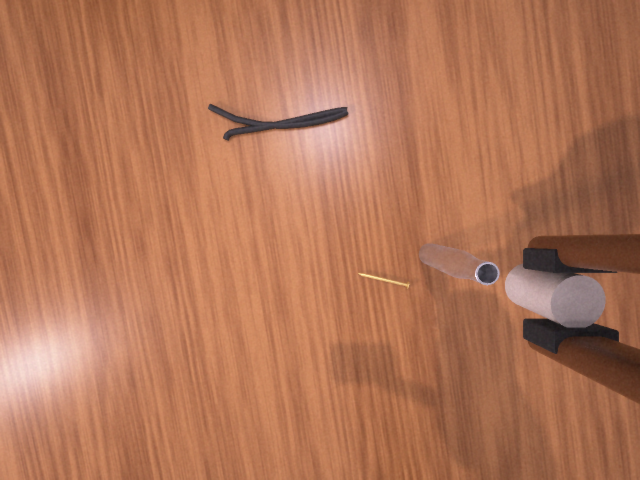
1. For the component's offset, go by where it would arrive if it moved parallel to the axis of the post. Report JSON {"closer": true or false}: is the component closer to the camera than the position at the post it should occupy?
{"closer": true}

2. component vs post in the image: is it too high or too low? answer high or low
high

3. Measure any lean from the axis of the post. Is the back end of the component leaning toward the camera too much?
No

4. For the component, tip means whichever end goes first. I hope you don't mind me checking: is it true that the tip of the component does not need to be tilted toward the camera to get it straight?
Yes

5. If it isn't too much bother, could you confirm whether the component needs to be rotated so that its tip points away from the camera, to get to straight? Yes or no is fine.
Yes
